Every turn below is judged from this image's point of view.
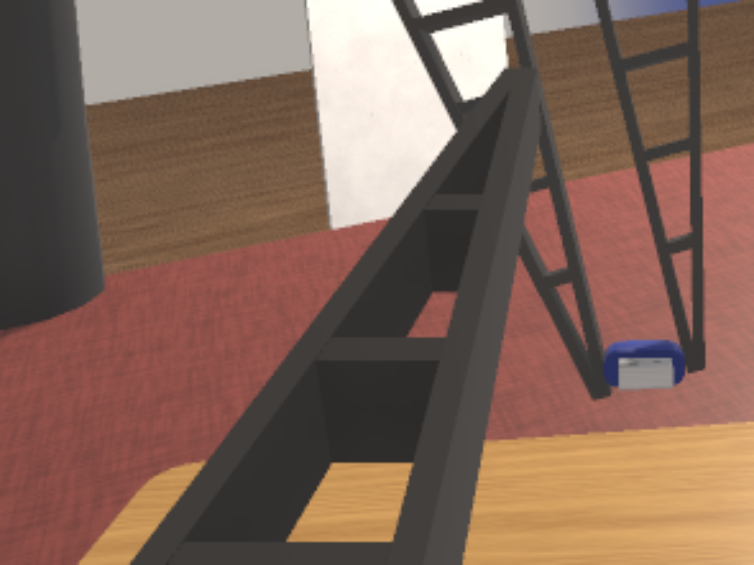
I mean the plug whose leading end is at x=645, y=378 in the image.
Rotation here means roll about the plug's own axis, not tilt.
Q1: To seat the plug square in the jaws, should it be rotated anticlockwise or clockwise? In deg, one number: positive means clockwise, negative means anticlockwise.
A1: -14

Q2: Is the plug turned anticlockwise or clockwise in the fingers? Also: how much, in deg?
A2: Clockwise, 14°
